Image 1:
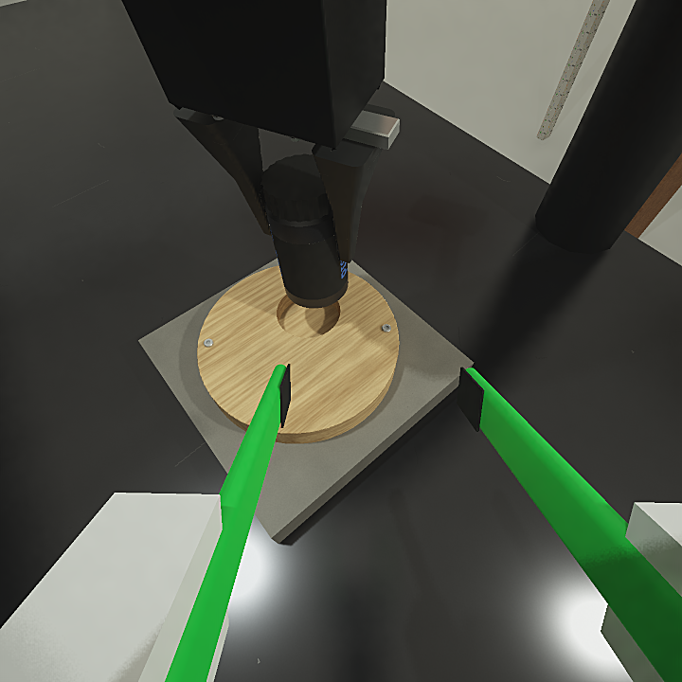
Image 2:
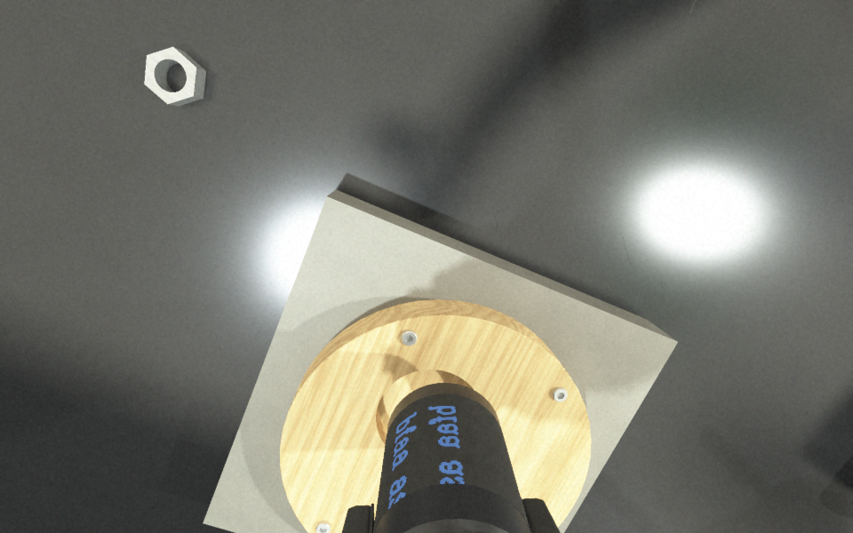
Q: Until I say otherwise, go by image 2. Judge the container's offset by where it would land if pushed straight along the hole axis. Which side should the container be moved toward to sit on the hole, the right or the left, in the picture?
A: left
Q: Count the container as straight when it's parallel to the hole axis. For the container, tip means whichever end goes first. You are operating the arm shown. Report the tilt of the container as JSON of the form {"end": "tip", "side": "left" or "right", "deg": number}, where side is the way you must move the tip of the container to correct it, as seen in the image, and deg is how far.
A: {"end": "tip", "side": "left", "deg": 3}
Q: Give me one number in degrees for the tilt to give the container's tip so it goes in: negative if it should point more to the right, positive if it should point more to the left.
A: +3°
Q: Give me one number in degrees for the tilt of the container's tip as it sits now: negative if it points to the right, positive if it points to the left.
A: -3°
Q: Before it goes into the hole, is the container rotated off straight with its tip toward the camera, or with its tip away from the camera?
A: It's rotated with its tip away from the camera.
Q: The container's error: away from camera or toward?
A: Toward the camera.
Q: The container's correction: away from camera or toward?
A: Away from the camera.
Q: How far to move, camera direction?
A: 7.1 mm away from the camera.
